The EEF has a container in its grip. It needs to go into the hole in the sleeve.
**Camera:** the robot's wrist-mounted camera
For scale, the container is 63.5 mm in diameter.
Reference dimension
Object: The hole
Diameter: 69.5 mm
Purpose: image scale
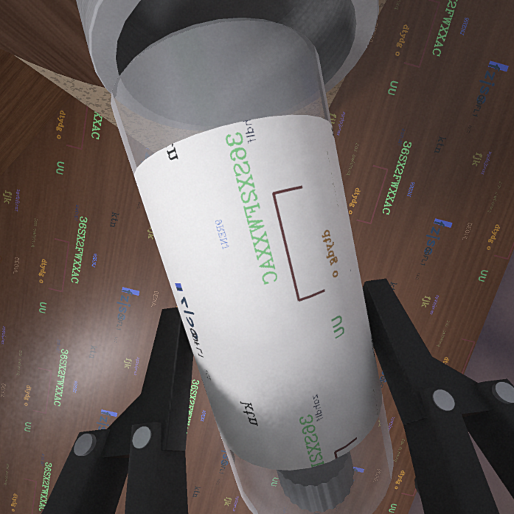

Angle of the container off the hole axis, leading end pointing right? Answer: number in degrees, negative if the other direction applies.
-4
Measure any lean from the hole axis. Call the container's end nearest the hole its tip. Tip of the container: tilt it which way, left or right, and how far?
4° to the right
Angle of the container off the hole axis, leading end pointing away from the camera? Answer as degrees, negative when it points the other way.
-2
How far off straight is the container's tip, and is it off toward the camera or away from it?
2°, toward the camera
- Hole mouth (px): (239,76)
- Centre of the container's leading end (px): (218,96)
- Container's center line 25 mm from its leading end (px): (239,175)
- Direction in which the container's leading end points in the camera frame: [-0.25, -0.95, -0.18]
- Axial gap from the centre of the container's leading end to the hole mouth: 4.3 mm
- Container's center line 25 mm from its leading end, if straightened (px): (234,175)
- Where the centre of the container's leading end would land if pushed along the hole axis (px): (216,81)
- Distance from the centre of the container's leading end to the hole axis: 7.8 mm
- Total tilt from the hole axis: 4°
